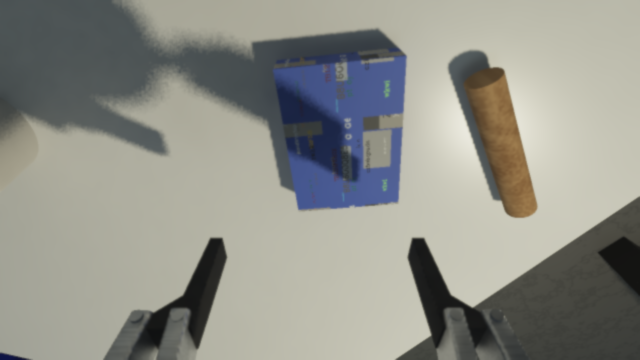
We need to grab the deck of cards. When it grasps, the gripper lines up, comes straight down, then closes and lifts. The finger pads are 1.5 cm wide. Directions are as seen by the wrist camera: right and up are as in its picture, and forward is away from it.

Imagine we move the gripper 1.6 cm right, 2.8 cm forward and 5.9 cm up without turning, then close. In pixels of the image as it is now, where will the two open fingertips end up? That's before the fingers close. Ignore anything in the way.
(267, 135) and (423, 136)

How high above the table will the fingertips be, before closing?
0.3 cm

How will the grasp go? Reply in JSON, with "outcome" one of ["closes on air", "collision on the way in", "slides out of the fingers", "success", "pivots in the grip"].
{"outcome": "success"}

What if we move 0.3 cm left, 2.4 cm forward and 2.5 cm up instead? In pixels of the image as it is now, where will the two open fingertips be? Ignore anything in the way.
(232, 194) and (391, 194)

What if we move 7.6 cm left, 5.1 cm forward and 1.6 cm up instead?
(132, 207) and (271, 207)
